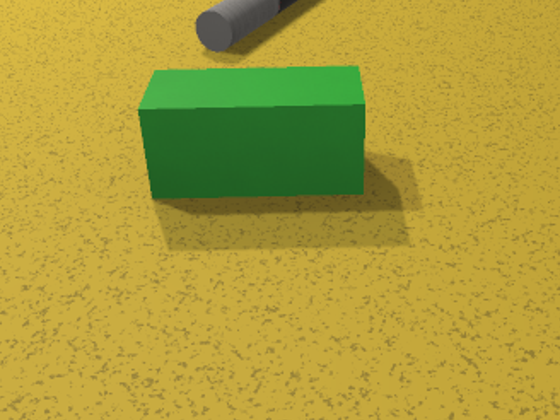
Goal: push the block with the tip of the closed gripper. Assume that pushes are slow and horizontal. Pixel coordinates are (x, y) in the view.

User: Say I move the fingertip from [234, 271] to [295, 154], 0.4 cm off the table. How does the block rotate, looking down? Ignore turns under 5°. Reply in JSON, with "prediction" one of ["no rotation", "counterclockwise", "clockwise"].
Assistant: {"prediction": "counterclockwise"}
